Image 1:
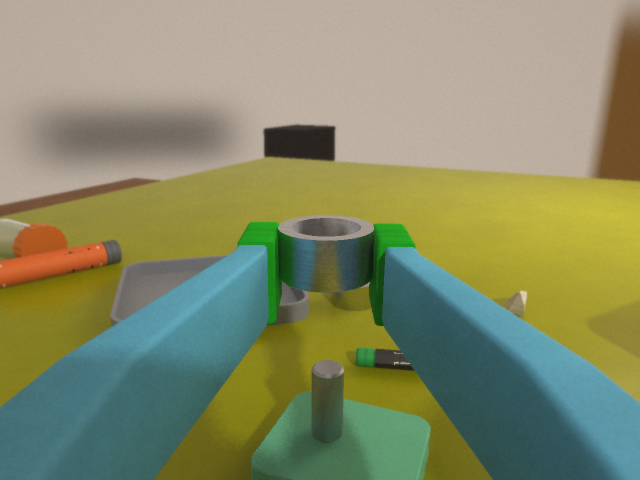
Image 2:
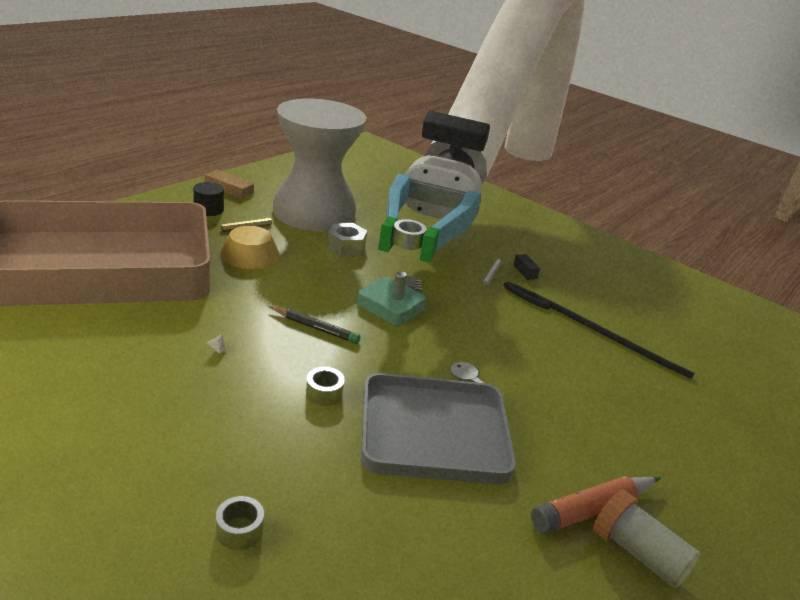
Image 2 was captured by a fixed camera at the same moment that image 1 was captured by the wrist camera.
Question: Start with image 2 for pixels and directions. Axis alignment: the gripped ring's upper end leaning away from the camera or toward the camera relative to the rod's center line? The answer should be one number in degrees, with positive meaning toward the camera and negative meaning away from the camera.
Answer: 0
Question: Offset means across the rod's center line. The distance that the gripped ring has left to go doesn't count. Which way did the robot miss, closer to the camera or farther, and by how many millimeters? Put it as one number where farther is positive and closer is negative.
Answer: +1.0 mm
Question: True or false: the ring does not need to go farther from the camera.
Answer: True
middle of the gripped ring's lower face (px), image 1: (325, 274)
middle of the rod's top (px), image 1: (327, 367)
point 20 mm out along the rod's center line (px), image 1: (328, 313)
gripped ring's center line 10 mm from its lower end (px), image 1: (326, 244)
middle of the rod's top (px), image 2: (401, 273)
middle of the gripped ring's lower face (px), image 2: (407, 242)
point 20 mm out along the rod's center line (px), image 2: (404, 255)
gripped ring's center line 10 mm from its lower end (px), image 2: (409, 232)
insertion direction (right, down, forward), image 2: [-0.13, 0.84, 0.53]
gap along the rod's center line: 33.8 mm
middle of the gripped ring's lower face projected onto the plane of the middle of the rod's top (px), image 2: (402, 273)
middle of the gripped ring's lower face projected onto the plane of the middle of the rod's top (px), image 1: (324, 369)
